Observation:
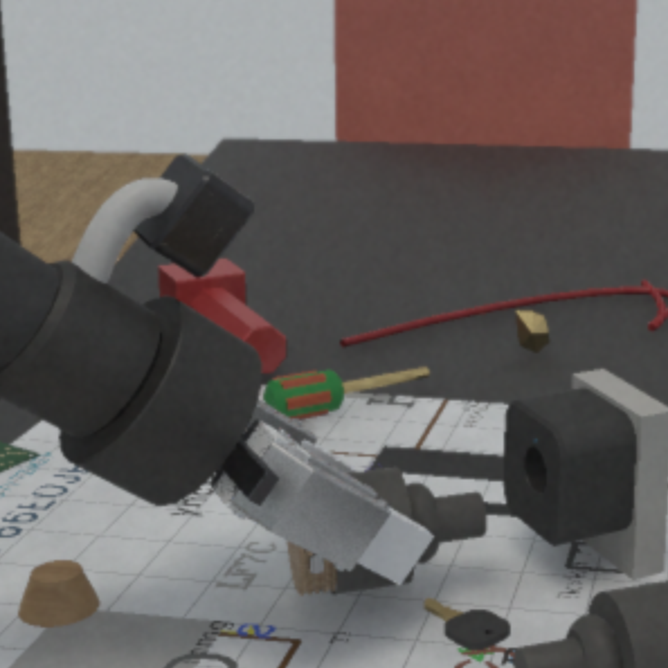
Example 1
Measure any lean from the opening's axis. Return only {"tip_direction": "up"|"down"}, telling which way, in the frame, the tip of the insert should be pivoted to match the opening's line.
{"tip_direction": "up"}
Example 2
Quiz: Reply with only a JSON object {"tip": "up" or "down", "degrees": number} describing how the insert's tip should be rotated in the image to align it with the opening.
{"tip": "up", "degrees": 4}
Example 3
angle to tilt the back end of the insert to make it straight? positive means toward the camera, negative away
+11°
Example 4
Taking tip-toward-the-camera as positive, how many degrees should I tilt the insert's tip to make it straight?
-11 degrees
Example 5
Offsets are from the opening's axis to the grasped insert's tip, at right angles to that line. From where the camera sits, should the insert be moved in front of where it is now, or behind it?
in front
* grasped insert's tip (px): (481, 514)
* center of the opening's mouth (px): (534, 469)
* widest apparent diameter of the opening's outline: 47 px
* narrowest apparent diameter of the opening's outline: 21 px
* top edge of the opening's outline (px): (530, 447)
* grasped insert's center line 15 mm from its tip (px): (447, 518)
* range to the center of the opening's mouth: 62.9 cm
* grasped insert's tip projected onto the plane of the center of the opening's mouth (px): (529, 503)
